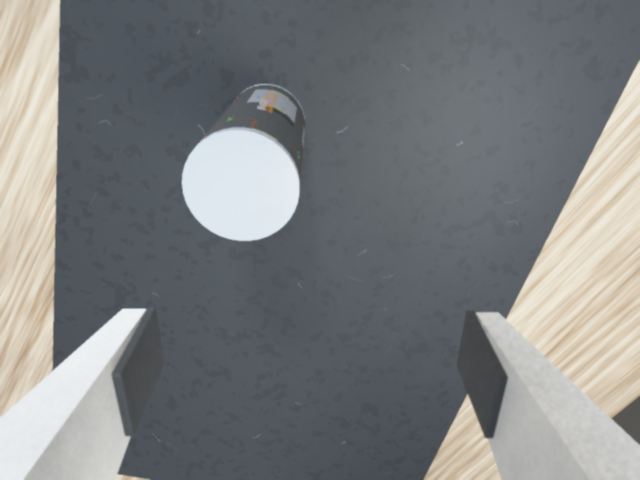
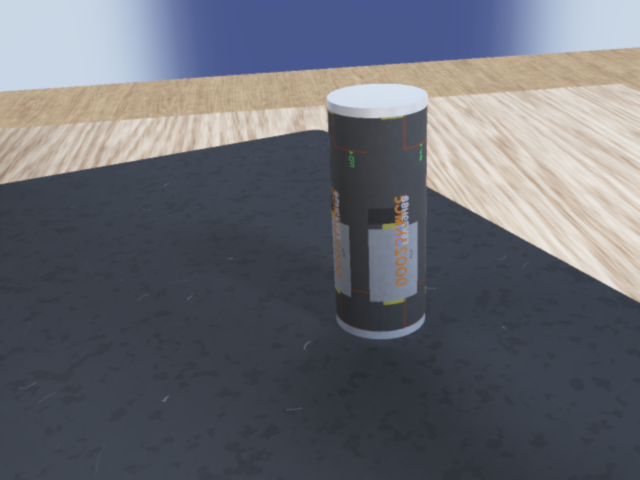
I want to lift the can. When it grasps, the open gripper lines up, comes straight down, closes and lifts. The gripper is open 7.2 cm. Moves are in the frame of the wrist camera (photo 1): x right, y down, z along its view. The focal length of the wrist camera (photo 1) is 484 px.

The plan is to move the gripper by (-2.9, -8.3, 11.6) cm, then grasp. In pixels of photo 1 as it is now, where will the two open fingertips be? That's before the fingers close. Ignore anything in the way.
(179, 113) and (329, 115)

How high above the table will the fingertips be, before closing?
10.7 cm

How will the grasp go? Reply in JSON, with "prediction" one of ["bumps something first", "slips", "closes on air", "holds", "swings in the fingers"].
{"prediction": "slips"}
